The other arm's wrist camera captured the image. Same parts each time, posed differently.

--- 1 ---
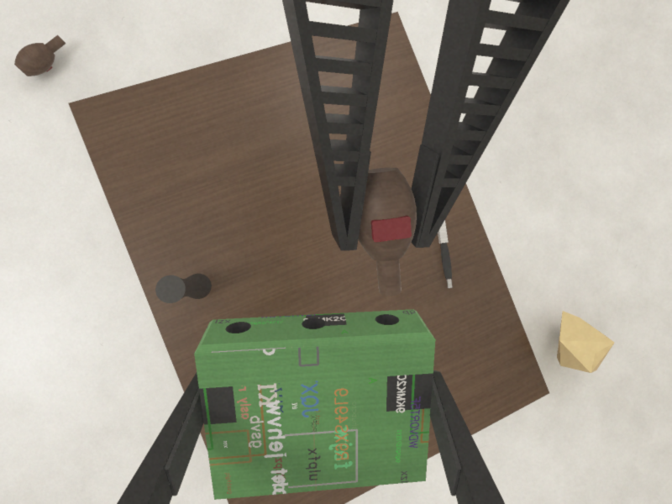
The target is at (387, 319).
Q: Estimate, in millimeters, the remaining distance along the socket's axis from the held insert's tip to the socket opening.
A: 12 mm

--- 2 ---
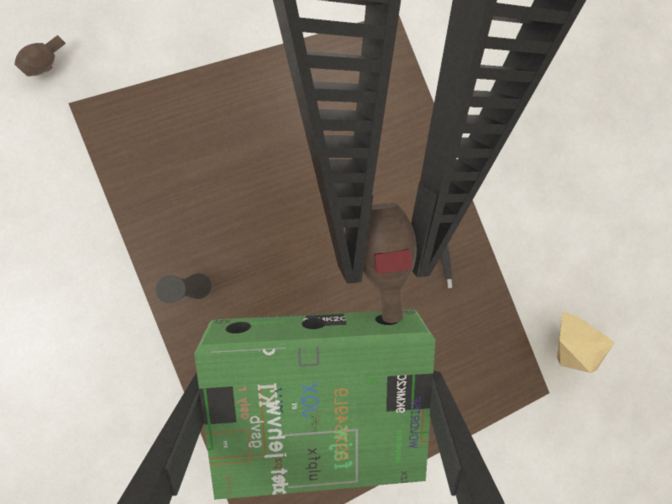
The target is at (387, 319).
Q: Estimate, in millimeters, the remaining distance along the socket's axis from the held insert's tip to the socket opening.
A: 1 mm

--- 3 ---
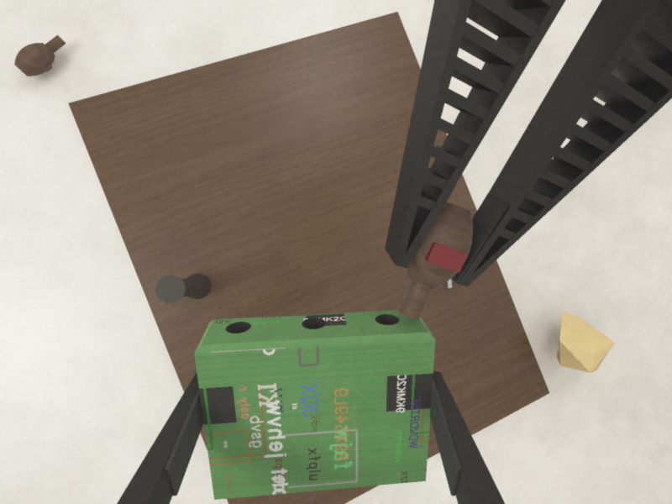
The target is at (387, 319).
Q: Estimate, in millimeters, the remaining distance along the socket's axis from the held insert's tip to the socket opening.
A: 3 mm

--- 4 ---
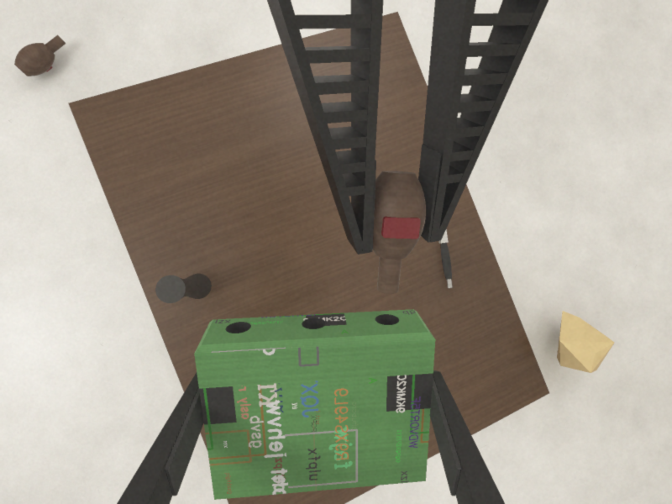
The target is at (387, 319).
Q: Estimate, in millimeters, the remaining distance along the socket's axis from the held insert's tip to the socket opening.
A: 11 mm

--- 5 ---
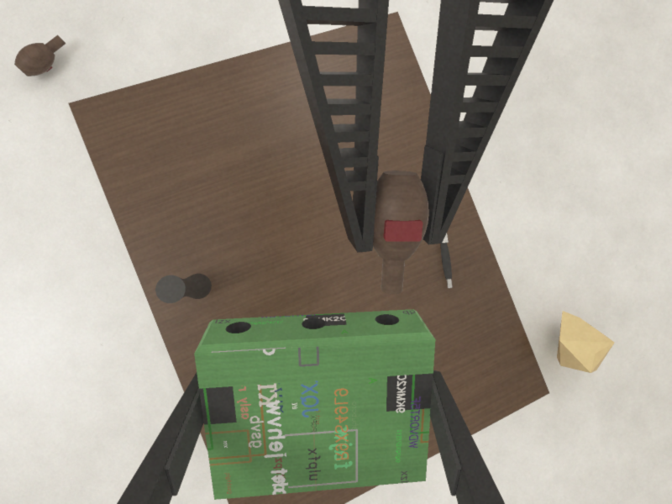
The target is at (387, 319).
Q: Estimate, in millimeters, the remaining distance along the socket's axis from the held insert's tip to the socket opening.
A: 11 mm

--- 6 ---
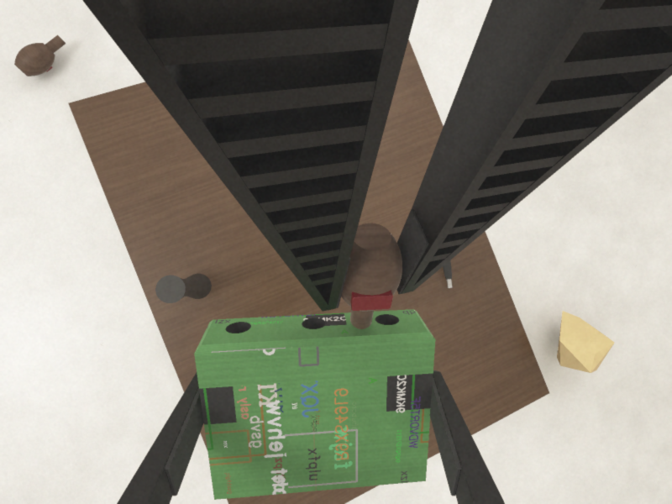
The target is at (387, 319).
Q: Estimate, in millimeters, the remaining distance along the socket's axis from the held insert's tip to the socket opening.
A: 2 mm

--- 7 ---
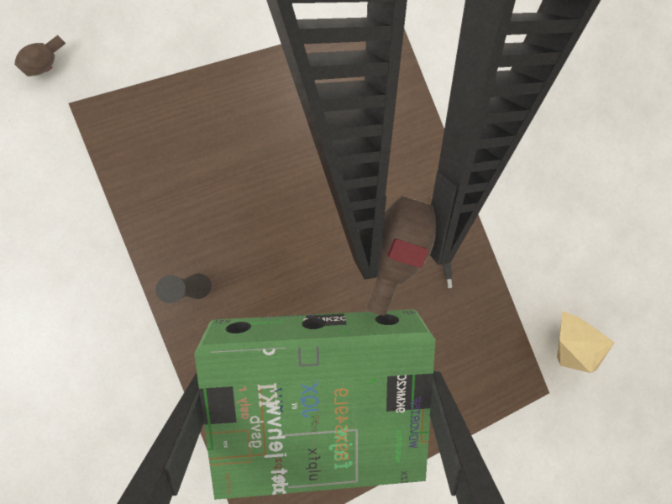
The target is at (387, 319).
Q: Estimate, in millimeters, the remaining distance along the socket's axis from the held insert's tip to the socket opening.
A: 4 mm

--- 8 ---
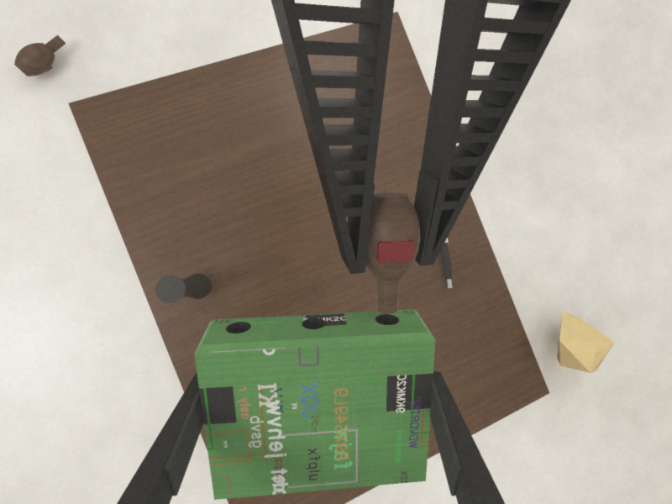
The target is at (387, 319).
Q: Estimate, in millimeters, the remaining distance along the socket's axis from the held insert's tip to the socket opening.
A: 4 mm
